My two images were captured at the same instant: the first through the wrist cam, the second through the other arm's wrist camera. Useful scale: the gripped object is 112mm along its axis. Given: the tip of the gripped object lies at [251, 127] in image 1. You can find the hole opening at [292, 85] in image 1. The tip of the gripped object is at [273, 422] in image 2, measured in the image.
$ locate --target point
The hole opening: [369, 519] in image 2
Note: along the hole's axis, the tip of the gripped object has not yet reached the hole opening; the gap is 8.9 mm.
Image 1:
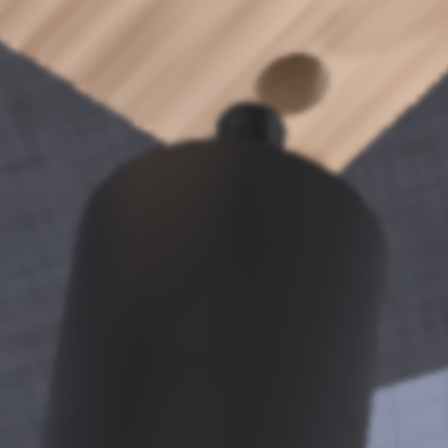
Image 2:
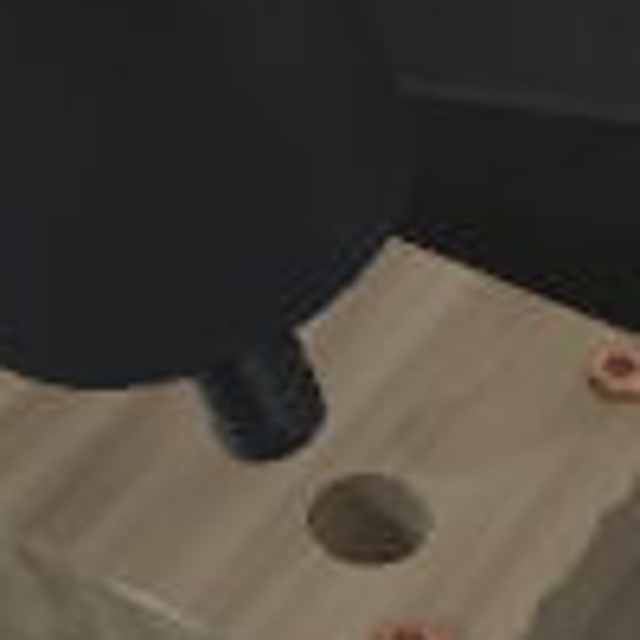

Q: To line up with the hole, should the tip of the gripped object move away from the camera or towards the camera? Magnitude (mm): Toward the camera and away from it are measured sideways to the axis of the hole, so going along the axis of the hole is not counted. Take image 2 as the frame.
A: towards, 1 mm
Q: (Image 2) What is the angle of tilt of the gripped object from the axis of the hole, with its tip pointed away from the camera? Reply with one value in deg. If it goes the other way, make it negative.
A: 3
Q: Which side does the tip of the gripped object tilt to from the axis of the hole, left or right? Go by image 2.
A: right
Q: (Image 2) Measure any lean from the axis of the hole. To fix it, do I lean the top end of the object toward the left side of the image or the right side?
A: Right side
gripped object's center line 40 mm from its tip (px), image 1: [212, 386]
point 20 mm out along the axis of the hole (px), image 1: [329, 198]
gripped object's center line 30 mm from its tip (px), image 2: [134, 107]
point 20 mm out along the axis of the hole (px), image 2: [370, 307]
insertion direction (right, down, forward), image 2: [0.04, 0.83, 0.55]
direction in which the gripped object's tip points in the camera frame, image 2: [0.32, 0.77, 0.55]
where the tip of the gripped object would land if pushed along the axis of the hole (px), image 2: [275, 512]
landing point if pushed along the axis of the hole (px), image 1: [237, 78]
